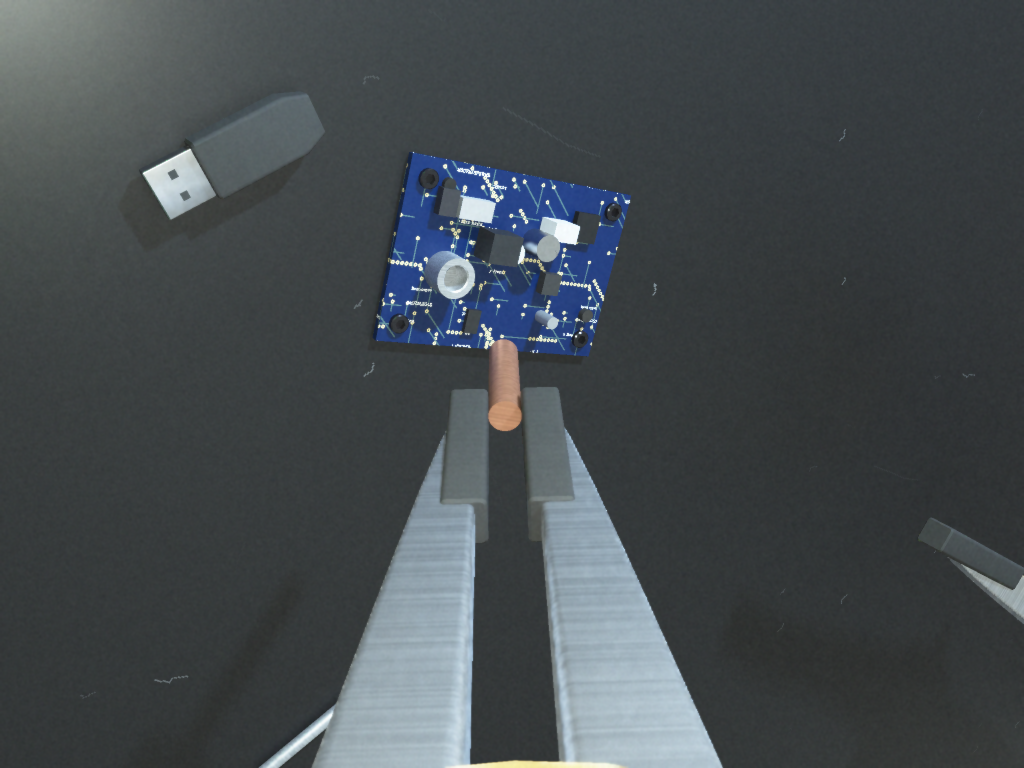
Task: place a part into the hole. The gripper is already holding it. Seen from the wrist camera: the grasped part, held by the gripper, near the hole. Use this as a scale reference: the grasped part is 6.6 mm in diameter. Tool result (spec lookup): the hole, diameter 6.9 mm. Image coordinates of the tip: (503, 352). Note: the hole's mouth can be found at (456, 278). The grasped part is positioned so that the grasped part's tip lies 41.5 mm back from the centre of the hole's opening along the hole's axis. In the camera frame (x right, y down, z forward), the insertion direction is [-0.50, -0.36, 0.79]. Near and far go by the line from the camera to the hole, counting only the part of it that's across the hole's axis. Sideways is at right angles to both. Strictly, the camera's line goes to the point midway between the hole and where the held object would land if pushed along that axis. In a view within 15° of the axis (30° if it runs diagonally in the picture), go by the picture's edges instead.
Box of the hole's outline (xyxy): [444, 266, 467, 291]
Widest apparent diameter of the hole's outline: 26 px
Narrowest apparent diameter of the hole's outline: 22 px
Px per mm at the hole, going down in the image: 3.8
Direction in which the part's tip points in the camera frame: [-0.02, -0.42, 0.91]
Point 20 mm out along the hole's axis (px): (492, 300)
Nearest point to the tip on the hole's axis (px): (537, 327)
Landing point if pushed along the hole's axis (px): (426, 300)
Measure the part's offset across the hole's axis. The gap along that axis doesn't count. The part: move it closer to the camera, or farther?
Farther
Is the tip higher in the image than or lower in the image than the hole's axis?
Lower
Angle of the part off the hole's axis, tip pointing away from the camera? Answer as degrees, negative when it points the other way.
23
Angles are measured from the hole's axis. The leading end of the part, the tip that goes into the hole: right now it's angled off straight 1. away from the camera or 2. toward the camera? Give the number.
1
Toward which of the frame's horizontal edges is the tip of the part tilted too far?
Toward the top edge
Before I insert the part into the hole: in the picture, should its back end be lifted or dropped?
Lifted
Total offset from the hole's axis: 10 mm
